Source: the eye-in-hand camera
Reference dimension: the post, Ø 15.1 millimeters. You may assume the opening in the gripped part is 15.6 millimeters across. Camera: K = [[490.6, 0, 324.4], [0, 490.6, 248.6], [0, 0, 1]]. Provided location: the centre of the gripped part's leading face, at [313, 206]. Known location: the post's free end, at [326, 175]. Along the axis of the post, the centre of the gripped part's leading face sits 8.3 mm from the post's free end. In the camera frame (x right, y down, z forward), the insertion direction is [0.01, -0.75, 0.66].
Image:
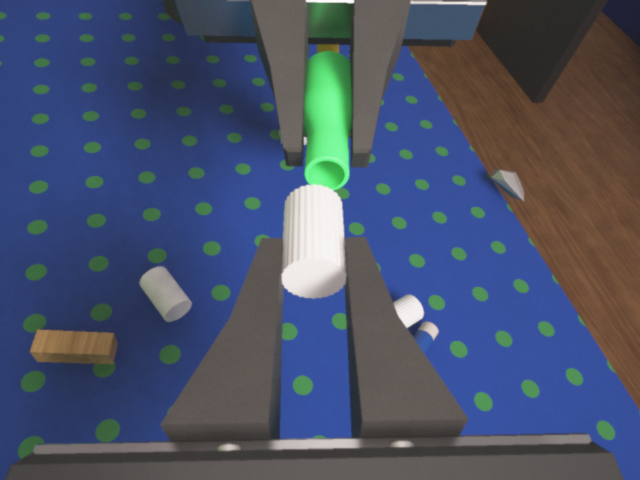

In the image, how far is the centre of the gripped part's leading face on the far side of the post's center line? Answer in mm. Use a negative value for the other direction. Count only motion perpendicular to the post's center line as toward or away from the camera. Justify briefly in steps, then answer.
Leading end at [313, 206], post at [326, 175]
Gap along the axis ≈ 8.3 mm
Pushed straight on, it lands at [314, 190]
Its miss has a component of 15.7 px to the far side
Scale that way ≈ 2.21 px/mm
Offset = 15.7 / 2.21 = 7.1 mm
Answer: 7.1
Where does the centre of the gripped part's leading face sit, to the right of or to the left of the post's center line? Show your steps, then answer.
Leading end at [313, 206], post at [326, 175]
Gap along the axis ≈ 8.3 mm
Pushed straight on, it lands at [314, 190]
Its miss has a component of 12.3 px left
Scale that way ≈ 2.89 px/mm
Offset = 12.3 / 2.89 = 4.3 mm
Answer: Left
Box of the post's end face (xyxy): [304, 157, 348, 191]
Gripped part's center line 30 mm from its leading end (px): [314, 275]
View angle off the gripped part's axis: 43°
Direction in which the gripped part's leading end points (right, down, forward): [-0.02, -0.75, 0.66]
